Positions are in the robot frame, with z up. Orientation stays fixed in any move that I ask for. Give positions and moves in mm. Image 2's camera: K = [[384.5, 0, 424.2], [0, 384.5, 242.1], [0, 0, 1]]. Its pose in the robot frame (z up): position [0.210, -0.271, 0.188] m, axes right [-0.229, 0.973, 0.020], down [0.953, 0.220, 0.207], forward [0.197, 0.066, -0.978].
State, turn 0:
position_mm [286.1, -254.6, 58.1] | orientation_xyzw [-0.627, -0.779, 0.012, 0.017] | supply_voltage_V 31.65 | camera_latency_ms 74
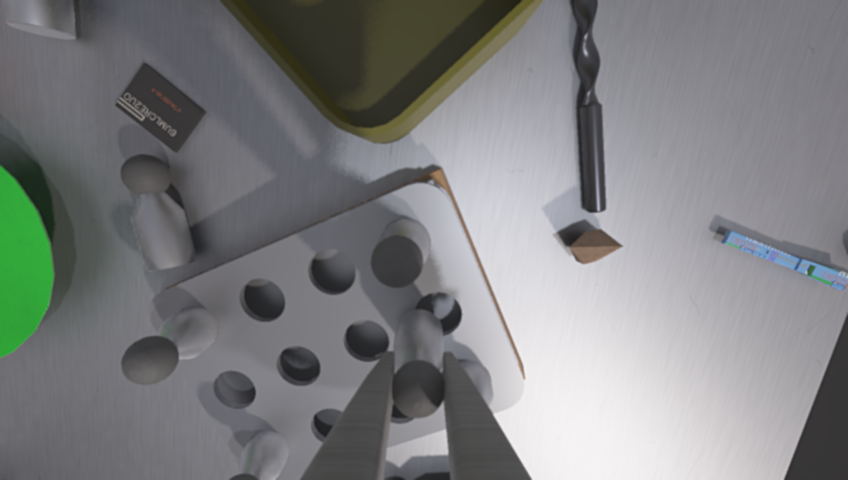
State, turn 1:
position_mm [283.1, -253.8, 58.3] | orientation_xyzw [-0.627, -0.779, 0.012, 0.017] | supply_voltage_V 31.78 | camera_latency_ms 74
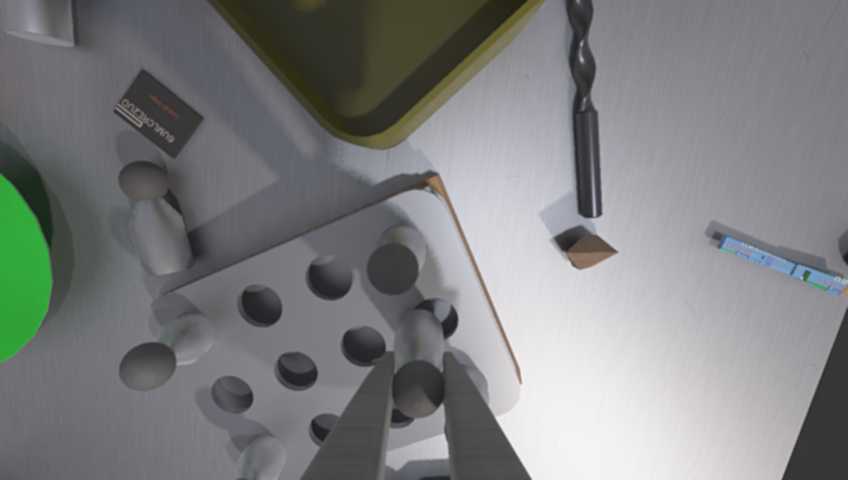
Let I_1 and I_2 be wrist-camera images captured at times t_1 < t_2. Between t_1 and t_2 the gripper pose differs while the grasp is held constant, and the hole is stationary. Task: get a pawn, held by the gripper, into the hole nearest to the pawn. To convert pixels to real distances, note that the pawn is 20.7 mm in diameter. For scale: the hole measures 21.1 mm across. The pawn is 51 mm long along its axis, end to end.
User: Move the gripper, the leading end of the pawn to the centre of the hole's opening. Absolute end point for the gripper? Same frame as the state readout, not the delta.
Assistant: [276.8, -248.1, 58.2]
